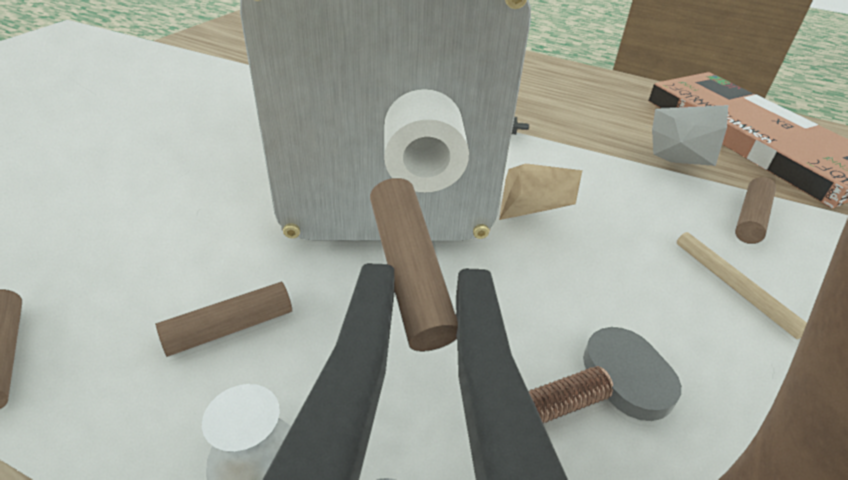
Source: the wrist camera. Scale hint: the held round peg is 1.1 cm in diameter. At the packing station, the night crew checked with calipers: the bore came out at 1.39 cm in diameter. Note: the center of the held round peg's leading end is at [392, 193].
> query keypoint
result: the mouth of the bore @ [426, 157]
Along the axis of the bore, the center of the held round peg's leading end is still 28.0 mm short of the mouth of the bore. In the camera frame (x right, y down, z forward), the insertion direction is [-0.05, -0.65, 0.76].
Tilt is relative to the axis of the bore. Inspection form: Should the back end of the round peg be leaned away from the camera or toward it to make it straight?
The back end should be leaned 14° toward the camera.
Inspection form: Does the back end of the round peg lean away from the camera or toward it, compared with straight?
The back end leans 14° away from the camera.
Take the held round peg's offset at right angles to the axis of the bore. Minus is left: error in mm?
-10 mm
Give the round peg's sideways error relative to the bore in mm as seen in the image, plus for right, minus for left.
-10 mm
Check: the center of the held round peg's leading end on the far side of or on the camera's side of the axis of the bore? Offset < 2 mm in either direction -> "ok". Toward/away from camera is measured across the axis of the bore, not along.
camera's side
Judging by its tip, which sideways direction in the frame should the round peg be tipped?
Right
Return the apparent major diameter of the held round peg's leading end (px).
45 px
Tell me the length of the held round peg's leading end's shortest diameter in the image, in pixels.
29 px
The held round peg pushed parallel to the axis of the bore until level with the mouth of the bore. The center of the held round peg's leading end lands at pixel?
[391, 135]
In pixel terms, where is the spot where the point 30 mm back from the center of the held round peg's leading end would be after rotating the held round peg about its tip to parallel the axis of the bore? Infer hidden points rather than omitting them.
[393, 281]
